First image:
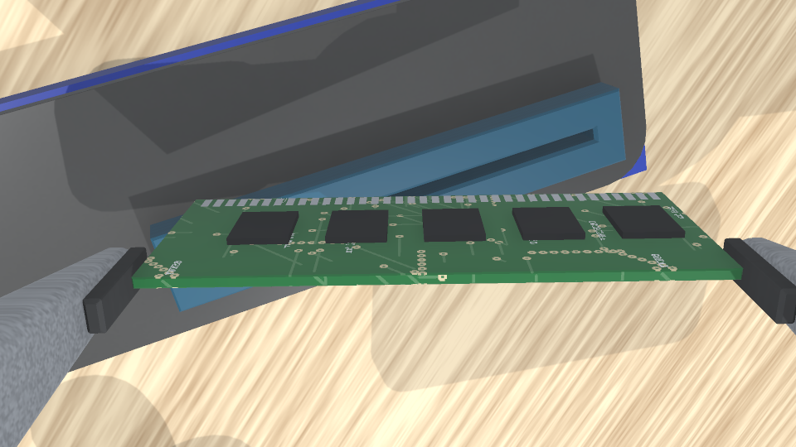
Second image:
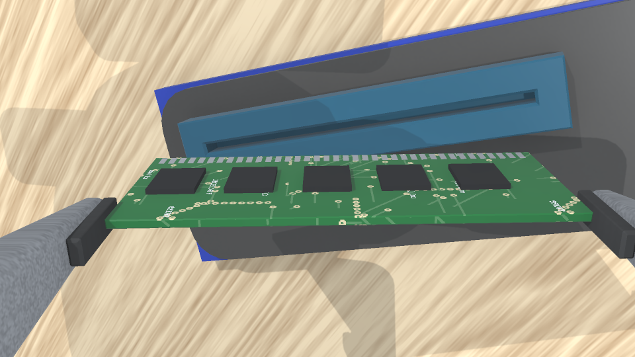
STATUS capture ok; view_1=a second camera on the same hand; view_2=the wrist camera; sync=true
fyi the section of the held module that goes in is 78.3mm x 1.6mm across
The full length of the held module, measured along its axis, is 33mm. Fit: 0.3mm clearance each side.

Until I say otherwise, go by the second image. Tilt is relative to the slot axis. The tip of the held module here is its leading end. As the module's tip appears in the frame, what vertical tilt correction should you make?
Tip tilted down
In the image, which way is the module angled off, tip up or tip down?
Tip up
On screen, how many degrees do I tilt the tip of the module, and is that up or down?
2°, down
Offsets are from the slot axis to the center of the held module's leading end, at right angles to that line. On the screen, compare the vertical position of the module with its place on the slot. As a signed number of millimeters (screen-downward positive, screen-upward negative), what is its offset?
+4.0 mm
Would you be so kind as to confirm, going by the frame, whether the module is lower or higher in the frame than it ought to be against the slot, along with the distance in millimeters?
Lower, 4.0 mm
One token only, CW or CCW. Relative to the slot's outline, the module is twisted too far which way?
CW
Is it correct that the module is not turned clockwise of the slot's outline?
No
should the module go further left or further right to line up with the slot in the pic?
further left
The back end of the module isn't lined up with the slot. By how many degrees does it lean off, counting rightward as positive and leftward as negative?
+18°
